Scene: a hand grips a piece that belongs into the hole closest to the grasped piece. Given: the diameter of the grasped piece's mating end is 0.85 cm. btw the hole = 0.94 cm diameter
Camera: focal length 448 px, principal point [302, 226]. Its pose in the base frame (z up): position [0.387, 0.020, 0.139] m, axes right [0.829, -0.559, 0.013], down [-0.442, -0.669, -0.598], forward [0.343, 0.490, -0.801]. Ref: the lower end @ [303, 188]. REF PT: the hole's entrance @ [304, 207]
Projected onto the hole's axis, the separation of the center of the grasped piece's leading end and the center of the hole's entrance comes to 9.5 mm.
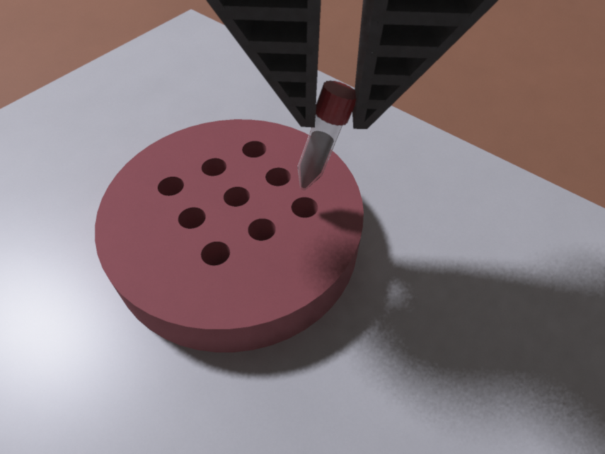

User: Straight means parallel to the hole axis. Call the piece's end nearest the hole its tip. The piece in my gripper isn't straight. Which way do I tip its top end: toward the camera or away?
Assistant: Toward the camera.
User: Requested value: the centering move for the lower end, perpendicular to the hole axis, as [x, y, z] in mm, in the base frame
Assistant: [0.4, -0.6, 0.0]
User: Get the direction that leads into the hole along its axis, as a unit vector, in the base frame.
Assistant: [0.00, 0.00, -1.00]
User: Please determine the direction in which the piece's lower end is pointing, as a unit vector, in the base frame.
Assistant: [-0.35, 0.00, -0.94]
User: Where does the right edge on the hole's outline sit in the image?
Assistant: [318, 207]
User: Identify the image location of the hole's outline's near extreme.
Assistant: [304, 217]
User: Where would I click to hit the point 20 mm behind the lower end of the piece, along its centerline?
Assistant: [322, 137]
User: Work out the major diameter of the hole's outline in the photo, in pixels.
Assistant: 27
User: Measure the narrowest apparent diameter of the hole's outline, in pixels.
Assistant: 21
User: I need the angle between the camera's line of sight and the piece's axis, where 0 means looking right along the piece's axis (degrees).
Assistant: 55
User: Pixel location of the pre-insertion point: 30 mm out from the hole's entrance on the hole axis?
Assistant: [306, 143]
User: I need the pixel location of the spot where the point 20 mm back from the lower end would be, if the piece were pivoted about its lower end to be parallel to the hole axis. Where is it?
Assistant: [304, 143]
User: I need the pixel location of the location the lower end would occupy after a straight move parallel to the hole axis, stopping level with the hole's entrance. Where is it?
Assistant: [302, 206]
